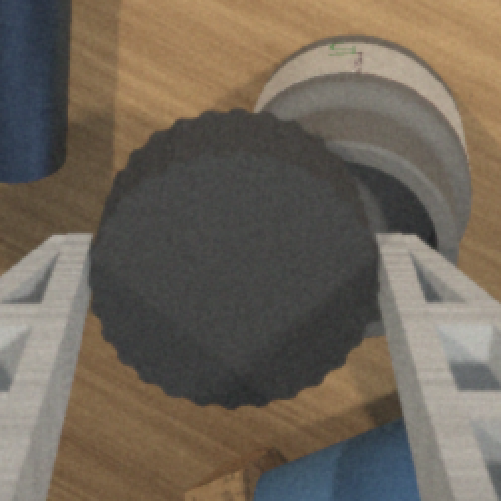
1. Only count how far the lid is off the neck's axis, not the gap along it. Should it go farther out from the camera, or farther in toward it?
Farther out from the camera, 1.9 mm.
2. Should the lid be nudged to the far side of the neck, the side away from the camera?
Yes
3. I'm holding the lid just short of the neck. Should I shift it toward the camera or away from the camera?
I should shift it away from the camera.
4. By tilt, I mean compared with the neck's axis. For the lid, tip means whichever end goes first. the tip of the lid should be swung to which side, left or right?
right
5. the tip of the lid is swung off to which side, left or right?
left
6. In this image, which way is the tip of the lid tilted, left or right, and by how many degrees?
Left, 10 degrees
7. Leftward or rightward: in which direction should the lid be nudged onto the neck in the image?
Rightward
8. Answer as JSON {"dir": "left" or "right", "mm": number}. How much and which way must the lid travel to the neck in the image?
{"dir": "right", "mm": 15.3}
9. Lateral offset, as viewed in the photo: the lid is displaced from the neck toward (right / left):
Left
